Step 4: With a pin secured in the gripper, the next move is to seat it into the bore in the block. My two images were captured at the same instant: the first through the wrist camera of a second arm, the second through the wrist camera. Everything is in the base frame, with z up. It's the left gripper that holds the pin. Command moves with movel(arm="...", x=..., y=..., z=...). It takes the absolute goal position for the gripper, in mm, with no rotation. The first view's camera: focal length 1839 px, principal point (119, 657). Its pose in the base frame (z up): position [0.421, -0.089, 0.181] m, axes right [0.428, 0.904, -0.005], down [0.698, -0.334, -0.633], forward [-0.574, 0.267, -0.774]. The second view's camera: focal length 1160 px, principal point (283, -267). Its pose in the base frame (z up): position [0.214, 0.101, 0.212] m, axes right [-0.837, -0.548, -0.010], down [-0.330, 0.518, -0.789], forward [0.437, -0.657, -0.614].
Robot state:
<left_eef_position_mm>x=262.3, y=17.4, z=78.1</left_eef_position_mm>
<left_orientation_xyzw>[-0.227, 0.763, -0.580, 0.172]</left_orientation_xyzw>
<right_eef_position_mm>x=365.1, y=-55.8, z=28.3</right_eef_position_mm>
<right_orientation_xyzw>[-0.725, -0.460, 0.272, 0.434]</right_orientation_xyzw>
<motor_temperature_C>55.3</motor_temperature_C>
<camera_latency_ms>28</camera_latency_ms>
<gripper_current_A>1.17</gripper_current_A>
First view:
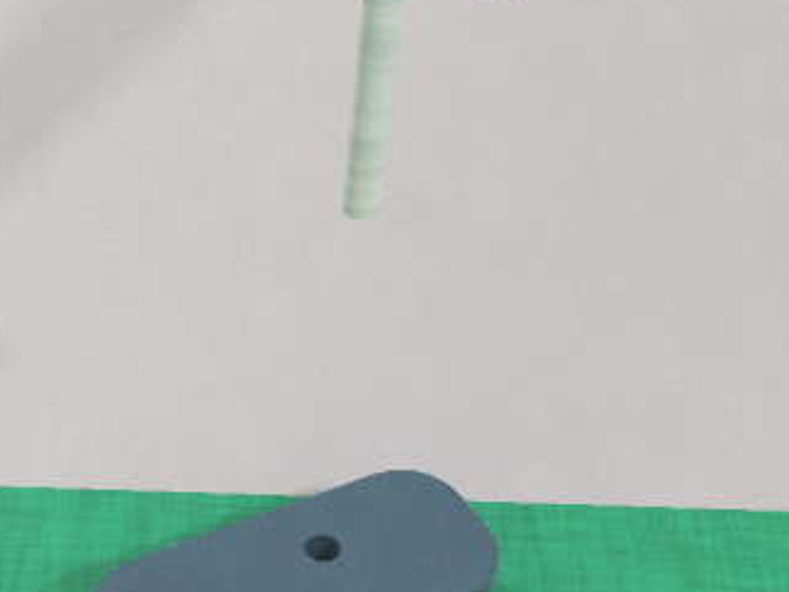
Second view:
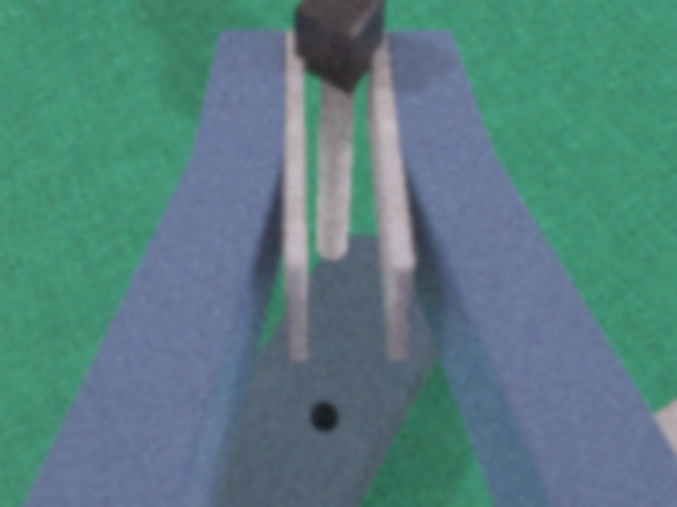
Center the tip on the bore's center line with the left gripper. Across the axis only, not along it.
movel(arm="left", x=262.6, y=17.6, z=78.1)
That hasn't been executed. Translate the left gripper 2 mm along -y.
movel(arm="left", x=262.3, y=15.4, z=78.1)
